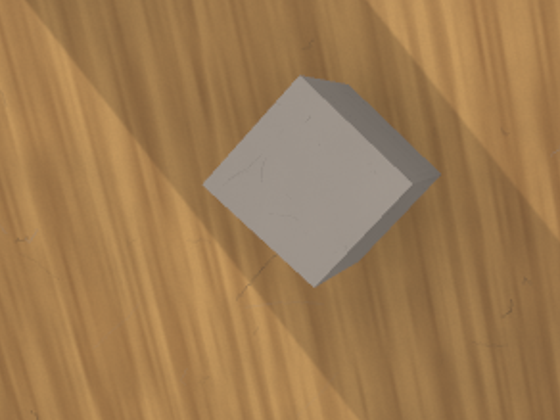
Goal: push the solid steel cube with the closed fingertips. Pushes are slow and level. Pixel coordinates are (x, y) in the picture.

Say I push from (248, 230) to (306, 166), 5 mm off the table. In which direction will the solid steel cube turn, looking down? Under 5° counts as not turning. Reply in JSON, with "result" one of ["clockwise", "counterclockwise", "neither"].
{"result": "clockwise"}
